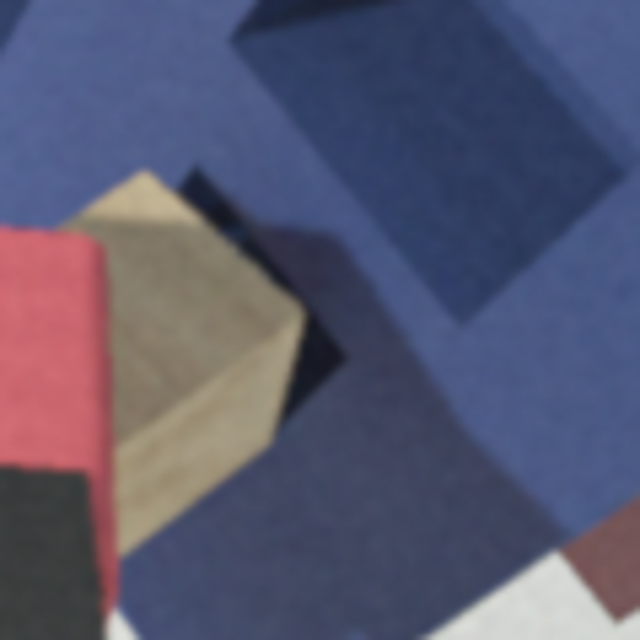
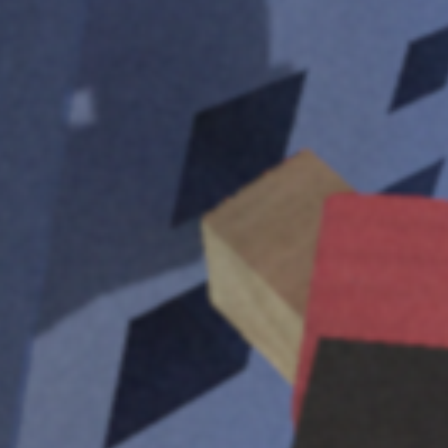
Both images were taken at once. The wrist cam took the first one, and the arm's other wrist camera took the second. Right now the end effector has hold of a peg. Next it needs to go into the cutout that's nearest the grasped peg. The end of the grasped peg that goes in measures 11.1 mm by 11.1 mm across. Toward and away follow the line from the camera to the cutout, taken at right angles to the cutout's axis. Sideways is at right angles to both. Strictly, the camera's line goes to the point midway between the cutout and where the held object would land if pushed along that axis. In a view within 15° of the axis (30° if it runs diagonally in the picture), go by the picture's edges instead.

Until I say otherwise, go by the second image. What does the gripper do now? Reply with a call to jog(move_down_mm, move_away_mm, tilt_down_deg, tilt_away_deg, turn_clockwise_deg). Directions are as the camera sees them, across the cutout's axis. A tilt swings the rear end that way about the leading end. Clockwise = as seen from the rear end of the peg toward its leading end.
jog(-3.6, -3.8, 0, 2, 16)
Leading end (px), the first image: (215, 301)
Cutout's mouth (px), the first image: (228, 307)
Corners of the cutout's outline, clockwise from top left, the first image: (196, 162), (350, 359), (259, 447), (121, 261)
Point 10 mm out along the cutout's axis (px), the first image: (92, 394)
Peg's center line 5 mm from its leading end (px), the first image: (146, 350)
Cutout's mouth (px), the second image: (240, 147)
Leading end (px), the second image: (255, 220)
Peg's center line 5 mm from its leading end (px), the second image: (292, 256)
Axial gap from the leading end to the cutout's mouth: 3.7 mm
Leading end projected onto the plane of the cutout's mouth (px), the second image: (227, 194)
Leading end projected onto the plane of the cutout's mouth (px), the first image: (265, 269)
